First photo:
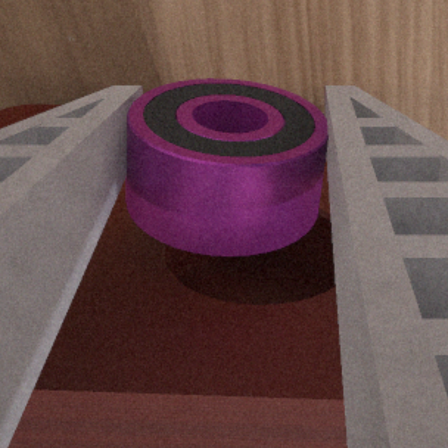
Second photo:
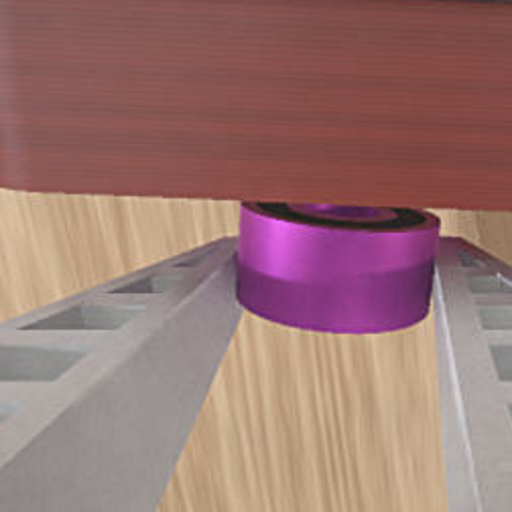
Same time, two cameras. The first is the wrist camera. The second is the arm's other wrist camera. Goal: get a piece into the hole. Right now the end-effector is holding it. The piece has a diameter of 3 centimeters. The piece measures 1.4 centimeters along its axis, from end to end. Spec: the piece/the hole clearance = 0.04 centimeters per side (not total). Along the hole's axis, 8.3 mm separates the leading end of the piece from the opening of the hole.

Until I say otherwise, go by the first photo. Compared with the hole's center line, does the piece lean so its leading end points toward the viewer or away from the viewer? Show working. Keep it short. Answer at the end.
If it were straight, the piece would be seen about 62° from end-on
It's seen about 58° from end-on
Its rear end leans 62 - 58 = 4° toward the viewer, so its leading end points away from the viewer
So: Away
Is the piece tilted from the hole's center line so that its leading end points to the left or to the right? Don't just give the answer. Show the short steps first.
Leading end at (223, 198)
10 mm back along its center line: (228, 142)
If it were straight, that would be at (224, 140)
The difference has a component of 4.4 px to the right
At about 6.62 px/mm, that's 4.4 / 6.62 = 0.7 mm
Its rear end leans asin(0.7 / 10) = 4° that way, so its leading end points to the left
So: Left
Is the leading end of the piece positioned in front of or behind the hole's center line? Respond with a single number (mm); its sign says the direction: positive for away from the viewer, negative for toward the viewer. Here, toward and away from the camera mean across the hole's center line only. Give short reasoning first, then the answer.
The first photo: leading end at (223, 198), hole at (260, 244)
The second photo: leading end at (342, 209), hole at (303, 152)
Let g be the gap along the axis, d the offset away from the first photo's camera, and s the offset to the right in the first photo
s ≈ -5.9 mm
In the first photo it looks 6.9 mm out along the axis: 0.85 g + 0.53 d + 0.02 s = 6.9
In the second photo it looks 8.4 mm out along the axis: 0.99 g - 0.15 d - 0.03 s = 8.4
Solving: g = 8.3 mm, d = -0.1 mm
So: -0.1
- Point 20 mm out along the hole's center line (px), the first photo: (263, 130)
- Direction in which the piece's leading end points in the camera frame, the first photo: [-0.11, 0.90, 0.42]
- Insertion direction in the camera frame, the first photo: [-0.04, 0.93, 0.37]
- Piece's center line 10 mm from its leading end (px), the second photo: (336, 273)
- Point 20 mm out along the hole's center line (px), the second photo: (303, 280)
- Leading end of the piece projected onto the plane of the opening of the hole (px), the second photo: (343, 154)
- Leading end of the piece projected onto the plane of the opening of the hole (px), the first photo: (223, 244)
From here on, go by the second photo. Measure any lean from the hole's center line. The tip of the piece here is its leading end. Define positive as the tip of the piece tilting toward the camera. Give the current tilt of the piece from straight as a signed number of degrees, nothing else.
-3
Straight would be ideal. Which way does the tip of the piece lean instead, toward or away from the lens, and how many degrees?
Away from the lens, 3°
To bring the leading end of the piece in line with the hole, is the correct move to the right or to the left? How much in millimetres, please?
5.8 mm left
